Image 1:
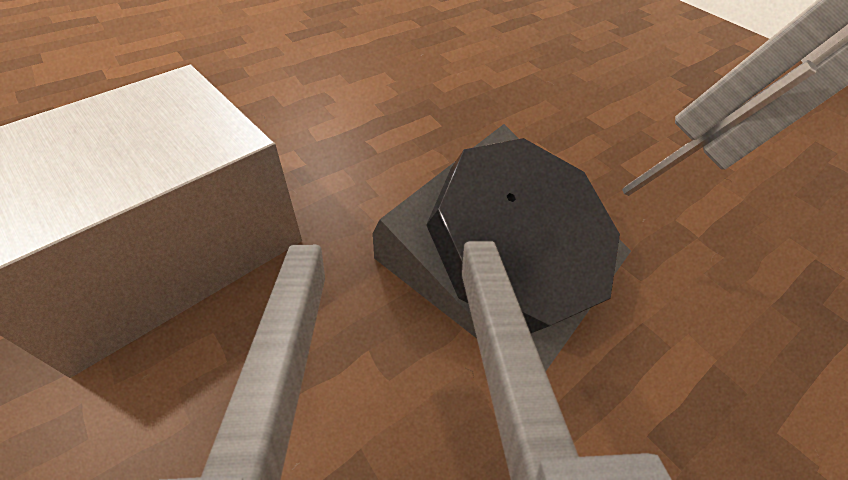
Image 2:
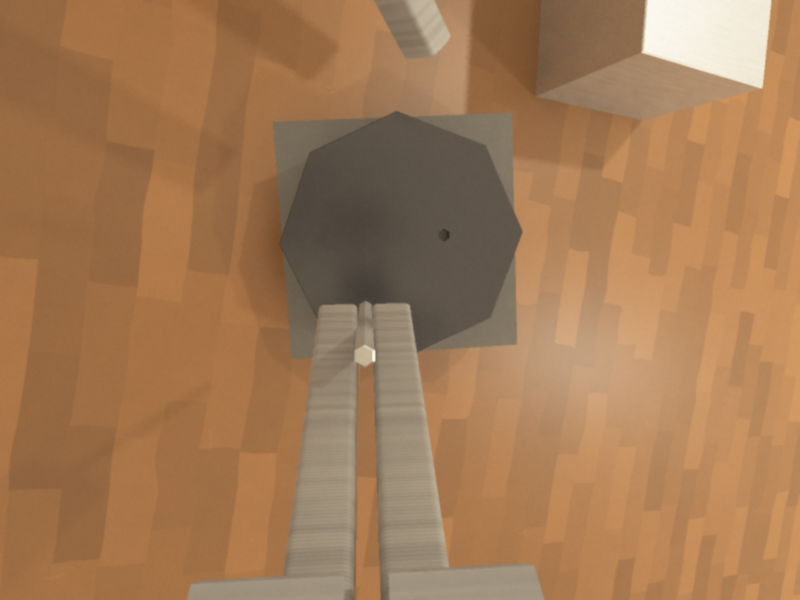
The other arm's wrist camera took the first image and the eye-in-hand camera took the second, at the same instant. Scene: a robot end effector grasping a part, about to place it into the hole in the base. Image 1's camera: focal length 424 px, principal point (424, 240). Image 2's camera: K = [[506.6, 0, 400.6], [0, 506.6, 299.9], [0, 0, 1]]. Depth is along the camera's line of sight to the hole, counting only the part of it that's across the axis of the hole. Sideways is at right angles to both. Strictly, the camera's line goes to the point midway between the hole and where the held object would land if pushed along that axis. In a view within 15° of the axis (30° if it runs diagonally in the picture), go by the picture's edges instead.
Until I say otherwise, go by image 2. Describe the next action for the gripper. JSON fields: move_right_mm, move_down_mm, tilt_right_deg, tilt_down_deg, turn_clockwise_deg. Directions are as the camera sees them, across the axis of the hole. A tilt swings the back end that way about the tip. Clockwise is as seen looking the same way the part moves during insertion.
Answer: {"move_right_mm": 32.1, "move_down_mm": -25.6, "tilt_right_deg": 0, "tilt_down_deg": 0, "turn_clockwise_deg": -2}

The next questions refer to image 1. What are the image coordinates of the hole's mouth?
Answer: (511, 197)

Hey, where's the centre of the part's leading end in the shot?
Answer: (626, 191)

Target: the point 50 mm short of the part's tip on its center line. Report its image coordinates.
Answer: (731, 120)

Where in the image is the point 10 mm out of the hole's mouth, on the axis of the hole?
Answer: (521, 187)

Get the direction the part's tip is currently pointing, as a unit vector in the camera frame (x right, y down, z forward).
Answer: [-0.31, 0.39, 0.86]

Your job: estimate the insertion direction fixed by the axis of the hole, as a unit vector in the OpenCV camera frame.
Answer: [-0.31, 0.39, 0.86]

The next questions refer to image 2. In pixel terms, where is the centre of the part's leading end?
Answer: (365, 307)

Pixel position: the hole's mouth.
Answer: (443, 235)

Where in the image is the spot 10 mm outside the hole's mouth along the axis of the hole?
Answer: (447, 234)

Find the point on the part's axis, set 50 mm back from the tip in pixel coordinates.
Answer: (364, 333)

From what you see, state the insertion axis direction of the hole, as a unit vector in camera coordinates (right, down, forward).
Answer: [-0.07, -0.12, 0.99]

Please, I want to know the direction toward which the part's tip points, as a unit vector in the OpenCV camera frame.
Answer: [-0.07, -0.12, 0.99]

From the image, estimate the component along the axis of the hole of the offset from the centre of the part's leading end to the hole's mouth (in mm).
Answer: 29.4 mm

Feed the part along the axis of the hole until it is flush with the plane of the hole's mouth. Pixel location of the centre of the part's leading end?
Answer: (365, 297)

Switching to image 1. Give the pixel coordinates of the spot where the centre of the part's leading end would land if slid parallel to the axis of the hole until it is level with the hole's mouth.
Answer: (583, 220)

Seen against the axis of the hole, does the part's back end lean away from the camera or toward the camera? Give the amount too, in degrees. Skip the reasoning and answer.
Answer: 0.0 degrees
